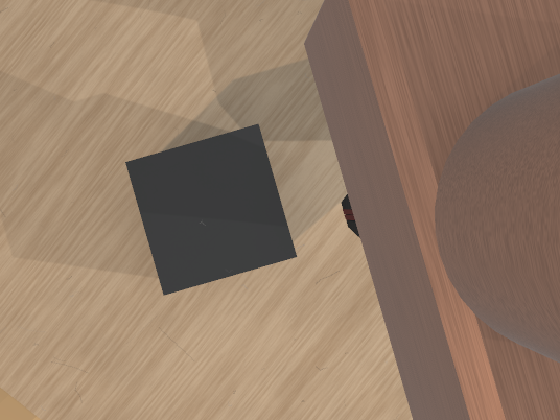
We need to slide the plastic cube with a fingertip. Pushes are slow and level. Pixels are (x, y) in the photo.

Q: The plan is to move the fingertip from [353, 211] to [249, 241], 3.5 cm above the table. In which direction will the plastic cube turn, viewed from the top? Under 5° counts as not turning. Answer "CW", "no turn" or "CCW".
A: CW
